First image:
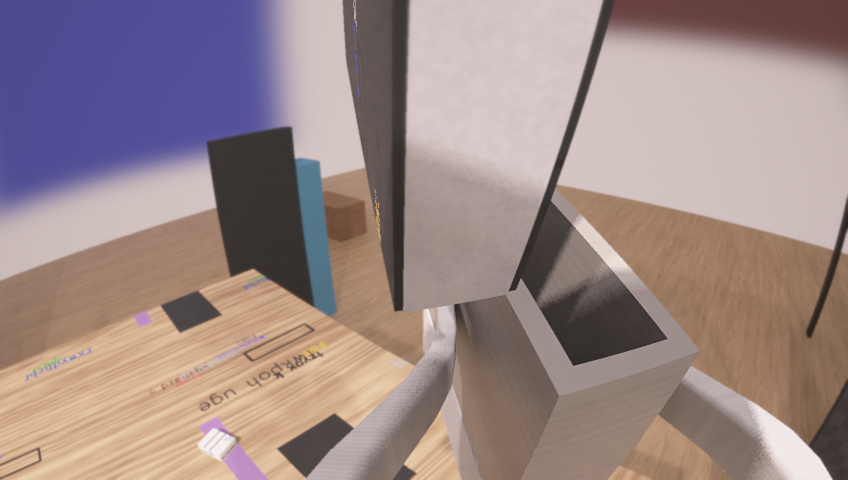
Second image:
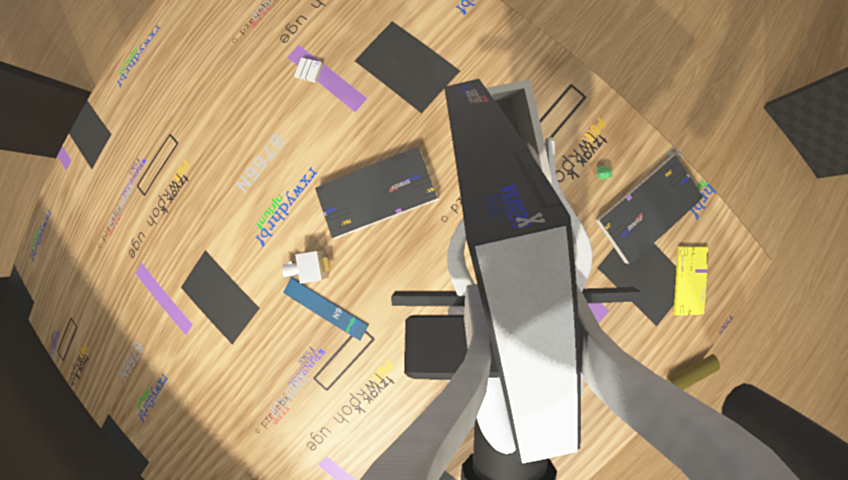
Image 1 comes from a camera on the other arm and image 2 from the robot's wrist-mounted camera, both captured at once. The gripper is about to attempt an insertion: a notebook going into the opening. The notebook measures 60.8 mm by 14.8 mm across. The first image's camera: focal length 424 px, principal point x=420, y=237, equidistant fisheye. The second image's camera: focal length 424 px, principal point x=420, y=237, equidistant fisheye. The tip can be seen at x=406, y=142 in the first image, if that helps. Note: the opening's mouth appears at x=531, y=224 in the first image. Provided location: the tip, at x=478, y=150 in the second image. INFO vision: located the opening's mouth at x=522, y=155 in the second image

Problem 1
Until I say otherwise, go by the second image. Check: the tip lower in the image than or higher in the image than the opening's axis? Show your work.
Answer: Tip at x=478, y=150, opening at x=522, y=155
Gap along the axis ≈ 13.5 mm
Pushed straight in, it lands at x=476, y=149
Its miss has a component of 4.7 px up in the image
Scale that way ≈ 2.15 px/mm
Offset = 4.7 / 2.15 = 2.2 mm
So: higher
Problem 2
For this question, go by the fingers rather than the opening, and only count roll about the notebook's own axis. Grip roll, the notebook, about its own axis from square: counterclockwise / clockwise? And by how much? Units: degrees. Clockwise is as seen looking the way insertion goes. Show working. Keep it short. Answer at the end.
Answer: Across its tip, its midline runs from x=462, y=153 to x=493, y=146
Square in the fingers, that would run from x=462, y=149 to x=493, y=150
So it's rolled about 15° counterclockwise
So: 15 degrees counterclockwise
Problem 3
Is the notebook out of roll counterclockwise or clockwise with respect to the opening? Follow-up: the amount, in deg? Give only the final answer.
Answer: 1 degree counterclockwise
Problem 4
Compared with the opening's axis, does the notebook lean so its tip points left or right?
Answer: left
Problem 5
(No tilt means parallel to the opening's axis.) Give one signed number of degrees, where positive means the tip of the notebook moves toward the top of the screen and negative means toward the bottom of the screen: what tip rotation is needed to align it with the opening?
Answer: -17
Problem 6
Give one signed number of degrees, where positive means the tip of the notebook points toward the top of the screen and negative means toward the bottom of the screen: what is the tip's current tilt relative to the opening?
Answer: 17
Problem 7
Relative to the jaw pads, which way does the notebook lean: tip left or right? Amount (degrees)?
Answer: 1 degree right
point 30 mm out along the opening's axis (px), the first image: x=554, y=52
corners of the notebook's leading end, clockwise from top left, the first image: x=349, y=63, x=410, y=58, x=509, y=291, x=399, y=311
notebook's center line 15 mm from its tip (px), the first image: x=408, y=60
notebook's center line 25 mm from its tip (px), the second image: x=484, y=170
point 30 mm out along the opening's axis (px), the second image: x=535, y=158
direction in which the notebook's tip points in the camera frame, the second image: [0.03, -0.50, 0.87]
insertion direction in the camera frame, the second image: [0.07, -0.23, 0.97]
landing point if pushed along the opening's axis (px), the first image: x=406, y=214
